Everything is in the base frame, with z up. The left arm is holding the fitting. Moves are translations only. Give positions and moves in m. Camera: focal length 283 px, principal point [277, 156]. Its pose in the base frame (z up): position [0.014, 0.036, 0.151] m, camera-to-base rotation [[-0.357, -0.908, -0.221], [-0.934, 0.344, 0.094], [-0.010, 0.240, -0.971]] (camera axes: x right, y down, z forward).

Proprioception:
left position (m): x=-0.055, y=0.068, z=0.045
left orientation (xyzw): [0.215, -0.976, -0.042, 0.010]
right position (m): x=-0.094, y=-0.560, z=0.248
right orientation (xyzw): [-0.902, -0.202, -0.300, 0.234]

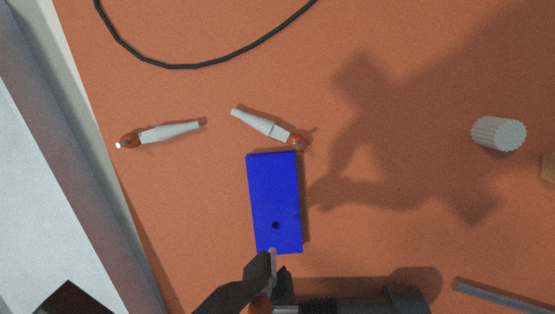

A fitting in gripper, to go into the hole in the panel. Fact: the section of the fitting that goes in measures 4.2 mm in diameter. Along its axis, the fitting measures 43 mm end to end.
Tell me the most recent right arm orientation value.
[-0.902, -0.202, -0.300, 0.234]
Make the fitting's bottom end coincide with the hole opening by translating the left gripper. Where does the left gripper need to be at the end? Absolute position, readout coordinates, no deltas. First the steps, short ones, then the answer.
Now at x=-0.055, y=0.068, z=0.045
Move by x=0.001, y=-0.002, z=-0.022
x: -0.055 + 0.001 = -0.054
y: 0.068 - 0.002 = 0.066
z: 0.045 - 0.022 = 0.023
So: x=-0.054, y=0.066, z=0.023
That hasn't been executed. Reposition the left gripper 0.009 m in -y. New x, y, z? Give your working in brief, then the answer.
Now at x=-0.055, y=0.068, z=0.045
Move by x=0.000, y=-0.009, z=0.000
x: -0.055 + 0.000 = -0.055
y: 0.068 - 0.009 = 0.059
z: 0.045 + 0.000 = 0.045
So: x=-0.055, y=0.059, z=0.045
